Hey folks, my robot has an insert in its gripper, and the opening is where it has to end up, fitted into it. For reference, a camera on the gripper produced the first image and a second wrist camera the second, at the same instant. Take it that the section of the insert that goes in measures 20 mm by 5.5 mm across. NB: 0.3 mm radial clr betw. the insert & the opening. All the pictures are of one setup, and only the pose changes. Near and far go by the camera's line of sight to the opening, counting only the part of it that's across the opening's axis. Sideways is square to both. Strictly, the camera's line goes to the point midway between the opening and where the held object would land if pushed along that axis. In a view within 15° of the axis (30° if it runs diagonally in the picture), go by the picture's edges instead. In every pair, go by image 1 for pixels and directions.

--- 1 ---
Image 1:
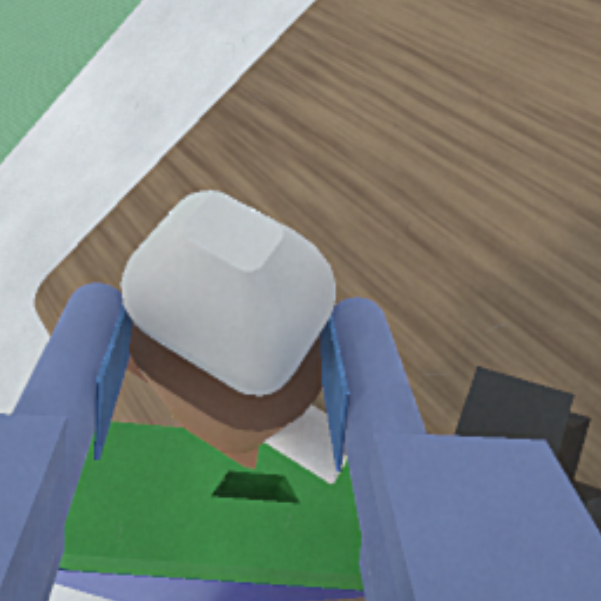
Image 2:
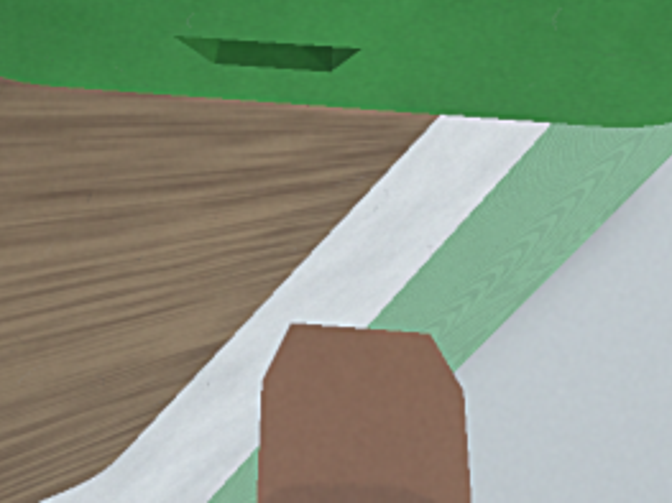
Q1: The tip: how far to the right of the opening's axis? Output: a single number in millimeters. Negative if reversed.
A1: -11.3
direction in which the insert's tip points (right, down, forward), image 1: [-0.07, 0.68, 0.73]

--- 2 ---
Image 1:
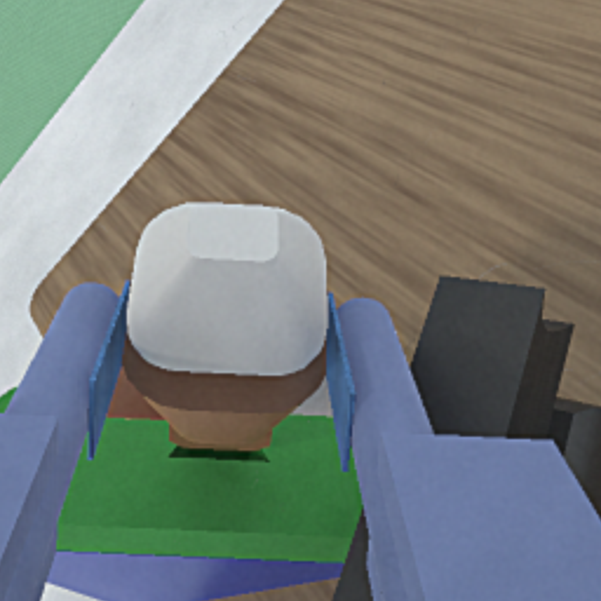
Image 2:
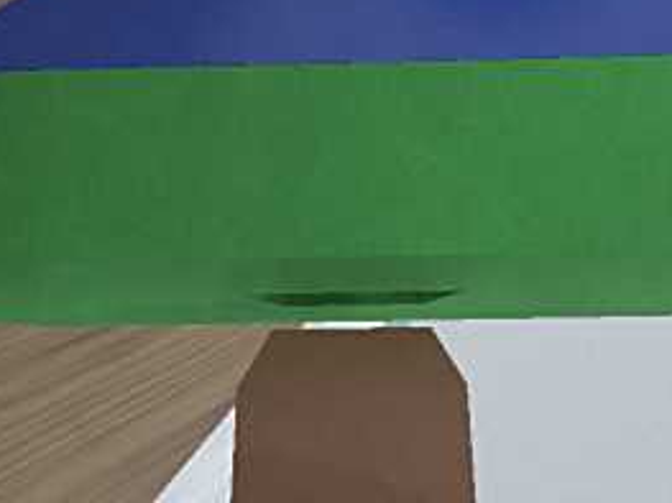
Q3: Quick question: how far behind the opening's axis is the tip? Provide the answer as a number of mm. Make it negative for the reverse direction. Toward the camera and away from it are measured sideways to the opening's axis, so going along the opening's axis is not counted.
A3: 0.0
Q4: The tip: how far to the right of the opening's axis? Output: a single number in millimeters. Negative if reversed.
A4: 0.0
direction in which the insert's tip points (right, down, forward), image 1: [-0.07, 0.68, 0.73]

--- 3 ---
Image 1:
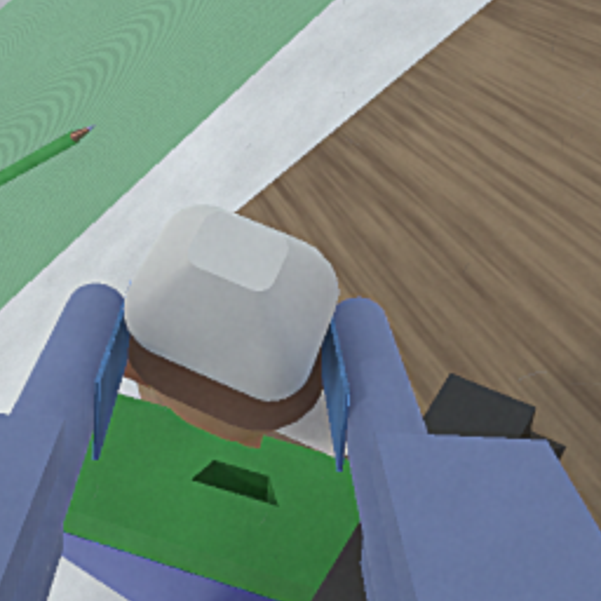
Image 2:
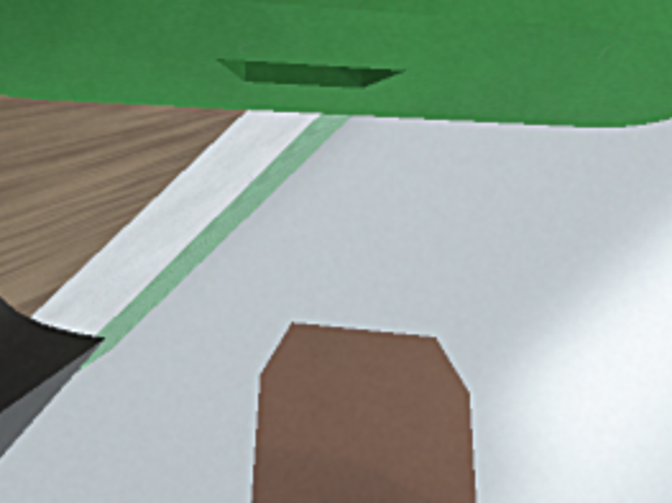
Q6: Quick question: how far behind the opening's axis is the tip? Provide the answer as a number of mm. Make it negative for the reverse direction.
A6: 1.4
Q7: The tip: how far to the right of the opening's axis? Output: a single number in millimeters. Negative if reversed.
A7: -4.8
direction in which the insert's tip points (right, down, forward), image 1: [-0.09, 0.62, 0.78]
